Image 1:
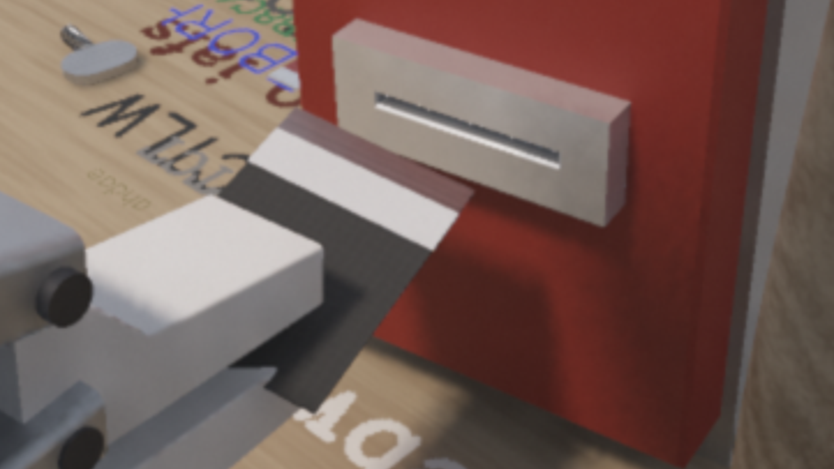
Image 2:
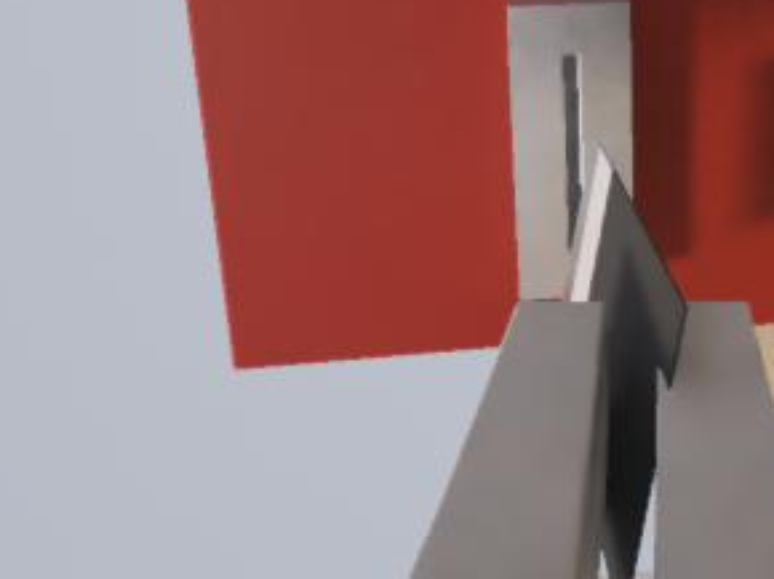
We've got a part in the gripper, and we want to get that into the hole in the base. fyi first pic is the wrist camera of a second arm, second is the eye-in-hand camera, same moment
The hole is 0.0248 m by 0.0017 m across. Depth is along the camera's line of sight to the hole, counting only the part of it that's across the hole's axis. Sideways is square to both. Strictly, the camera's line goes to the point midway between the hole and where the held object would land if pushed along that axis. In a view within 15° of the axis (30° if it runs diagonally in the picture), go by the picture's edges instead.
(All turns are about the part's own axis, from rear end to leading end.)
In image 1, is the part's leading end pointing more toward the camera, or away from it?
Away
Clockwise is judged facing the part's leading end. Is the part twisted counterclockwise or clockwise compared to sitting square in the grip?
Counterclockwise
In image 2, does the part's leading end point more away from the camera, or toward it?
Away
